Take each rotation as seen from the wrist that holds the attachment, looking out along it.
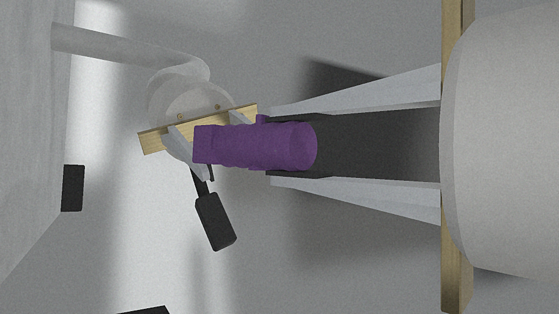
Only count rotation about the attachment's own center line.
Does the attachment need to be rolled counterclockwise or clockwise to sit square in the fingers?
Counterclockwise
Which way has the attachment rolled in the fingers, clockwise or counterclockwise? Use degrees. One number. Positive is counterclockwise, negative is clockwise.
-4.4
